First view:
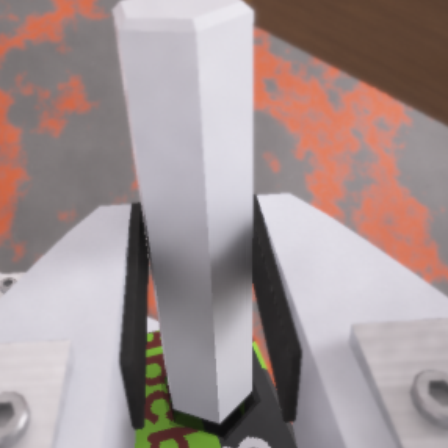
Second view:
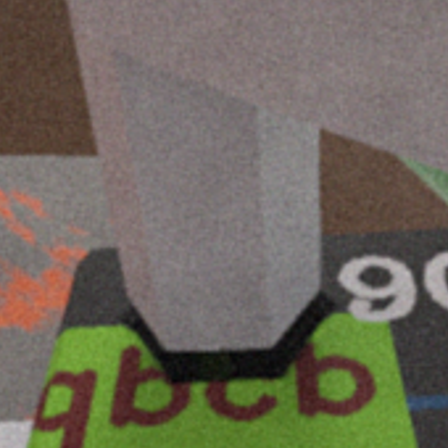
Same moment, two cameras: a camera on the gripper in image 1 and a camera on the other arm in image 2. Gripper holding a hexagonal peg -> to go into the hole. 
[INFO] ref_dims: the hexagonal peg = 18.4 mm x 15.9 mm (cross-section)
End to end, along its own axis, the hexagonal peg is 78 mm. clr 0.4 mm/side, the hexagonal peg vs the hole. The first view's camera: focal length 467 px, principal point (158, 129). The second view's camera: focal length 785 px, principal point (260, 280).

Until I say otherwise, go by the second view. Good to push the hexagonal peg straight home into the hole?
Not yet. Twist the hexagonal peg 2 deg counterclockwise, as seen from its back end. Then slide it straight in.
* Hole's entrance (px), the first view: (207, 386)
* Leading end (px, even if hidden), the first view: (207, 381)
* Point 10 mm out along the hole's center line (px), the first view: (206, 356)
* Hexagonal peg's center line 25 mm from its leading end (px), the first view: (200, 298)
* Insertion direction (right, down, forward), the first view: [0.09, 0.87, 0.49]
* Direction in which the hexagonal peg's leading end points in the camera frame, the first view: [0.10, 0.86, 0.50]
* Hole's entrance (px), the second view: (227, 312)
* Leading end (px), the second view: (224, 300)
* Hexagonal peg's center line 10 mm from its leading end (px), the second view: (214, 213)
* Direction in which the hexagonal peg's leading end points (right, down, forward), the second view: [0.05, 0.78, 0.62]
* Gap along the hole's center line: 1.6 mm
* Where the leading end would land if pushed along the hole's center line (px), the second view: (225, 313)
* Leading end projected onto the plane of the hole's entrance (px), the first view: (207, 385)
